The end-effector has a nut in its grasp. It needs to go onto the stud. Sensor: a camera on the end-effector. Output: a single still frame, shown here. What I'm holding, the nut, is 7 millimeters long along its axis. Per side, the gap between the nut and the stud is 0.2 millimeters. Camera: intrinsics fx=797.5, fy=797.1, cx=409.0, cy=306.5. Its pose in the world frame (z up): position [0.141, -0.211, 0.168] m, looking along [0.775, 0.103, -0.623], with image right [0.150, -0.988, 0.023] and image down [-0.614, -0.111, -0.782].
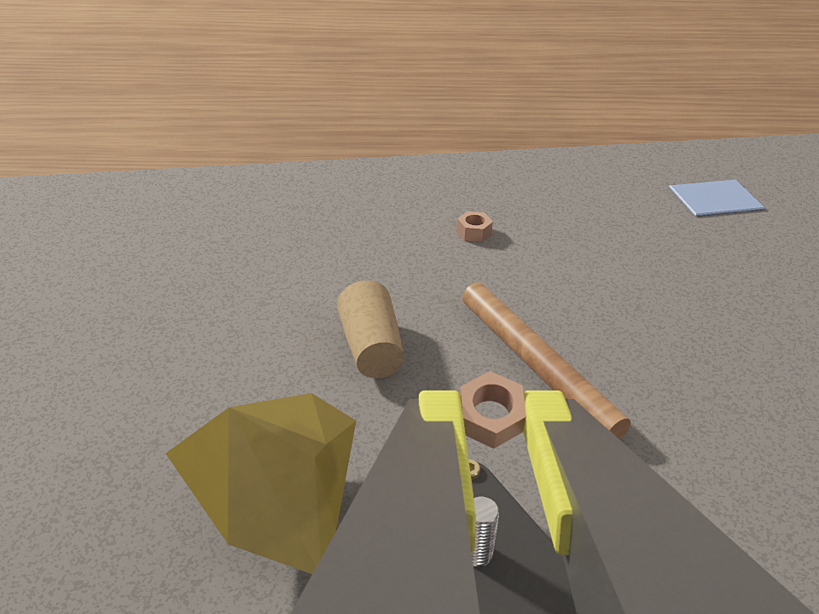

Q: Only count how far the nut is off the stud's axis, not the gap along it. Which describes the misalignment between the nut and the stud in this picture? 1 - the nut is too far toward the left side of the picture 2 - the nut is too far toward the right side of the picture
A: 1

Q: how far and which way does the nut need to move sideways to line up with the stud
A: 0.8 mm right

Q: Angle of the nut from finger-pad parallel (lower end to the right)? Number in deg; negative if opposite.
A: 0

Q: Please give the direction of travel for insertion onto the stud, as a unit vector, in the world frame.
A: [0.00, 0.00, -1.00]

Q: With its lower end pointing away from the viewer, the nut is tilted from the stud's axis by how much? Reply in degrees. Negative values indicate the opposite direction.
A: 13

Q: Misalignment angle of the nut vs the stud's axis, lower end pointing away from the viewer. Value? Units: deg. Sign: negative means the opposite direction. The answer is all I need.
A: 13

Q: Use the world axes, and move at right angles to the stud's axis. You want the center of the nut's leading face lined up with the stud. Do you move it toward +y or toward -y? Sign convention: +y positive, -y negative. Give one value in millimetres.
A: -0.8

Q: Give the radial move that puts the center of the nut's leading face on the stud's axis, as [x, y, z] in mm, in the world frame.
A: [-0.4, -0.8, 0.0]

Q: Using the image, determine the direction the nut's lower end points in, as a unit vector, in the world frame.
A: [0.23, 0.01, -0.97]

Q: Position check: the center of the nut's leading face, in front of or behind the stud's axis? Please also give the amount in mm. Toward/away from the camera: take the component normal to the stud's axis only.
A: 0.4 mm behind
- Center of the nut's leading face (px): [490, 418]
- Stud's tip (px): [482, 509]
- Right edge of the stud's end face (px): [498, 511]
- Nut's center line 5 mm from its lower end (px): [492, 405]
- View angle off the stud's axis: 38°
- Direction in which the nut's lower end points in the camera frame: [0.00, 0.62, 0.79]
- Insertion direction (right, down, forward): [-0.02, 0.78, 0.62]
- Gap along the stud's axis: 30.1 mm
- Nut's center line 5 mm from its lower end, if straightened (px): [492, 401]
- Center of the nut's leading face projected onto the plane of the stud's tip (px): [479, 507]
